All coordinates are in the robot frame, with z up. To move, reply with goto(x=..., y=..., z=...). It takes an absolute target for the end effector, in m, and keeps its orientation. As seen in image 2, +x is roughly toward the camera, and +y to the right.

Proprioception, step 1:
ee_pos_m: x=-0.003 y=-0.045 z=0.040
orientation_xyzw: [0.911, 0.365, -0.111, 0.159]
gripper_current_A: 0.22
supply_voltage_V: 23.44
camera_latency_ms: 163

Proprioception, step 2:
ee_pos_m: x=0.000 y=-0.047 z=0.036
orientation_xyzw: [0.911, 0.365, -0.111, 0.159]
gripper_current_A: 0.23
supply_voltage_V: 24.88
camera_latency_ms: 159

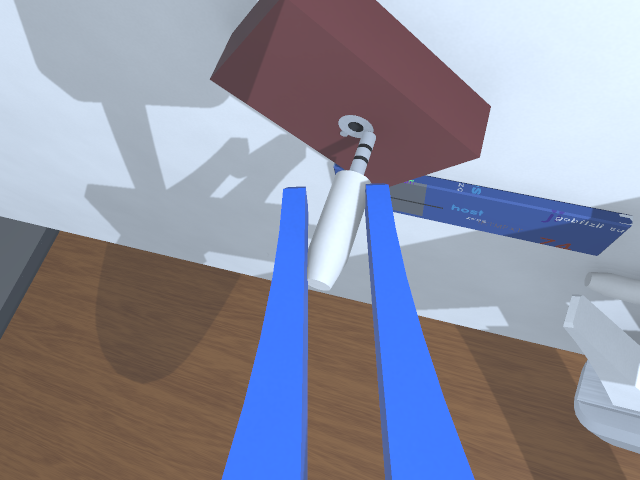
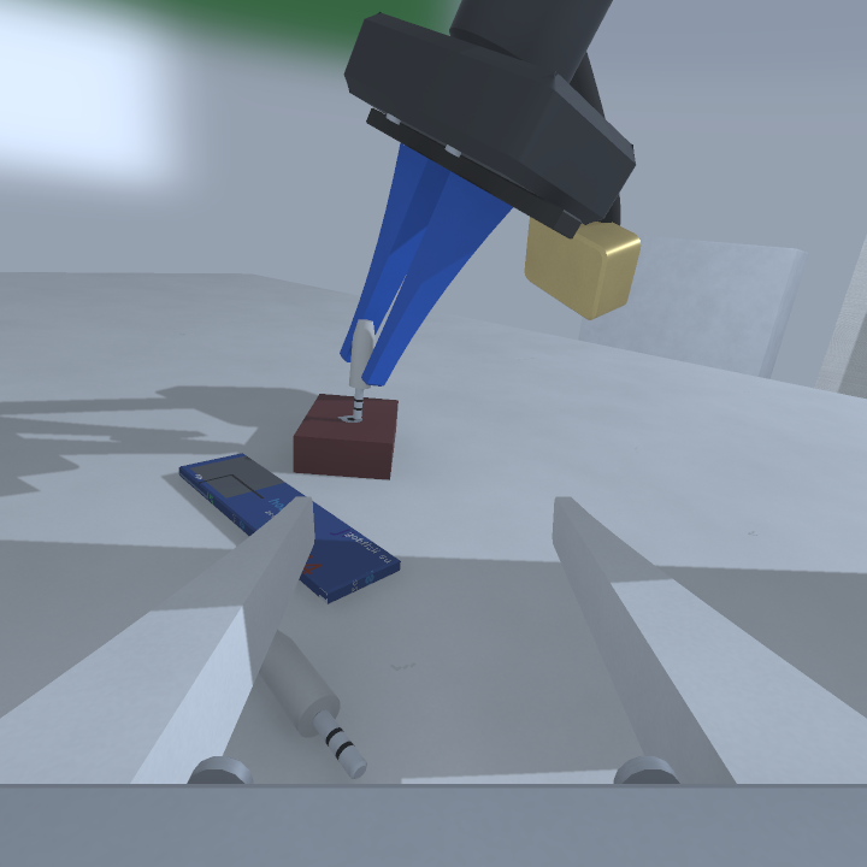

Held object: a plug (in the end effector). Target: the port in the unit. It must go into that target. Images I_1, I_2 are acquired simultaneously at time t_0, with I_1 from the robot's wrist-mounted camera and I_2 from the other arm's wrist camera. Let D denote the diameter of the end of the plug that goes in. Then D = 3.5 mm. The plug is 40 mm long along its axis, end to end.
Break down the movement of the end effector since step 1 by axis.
x=0.003 y=-0.002 z=-0.004
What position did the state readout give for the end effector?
x=0.000 y=-0.047 z=0.036
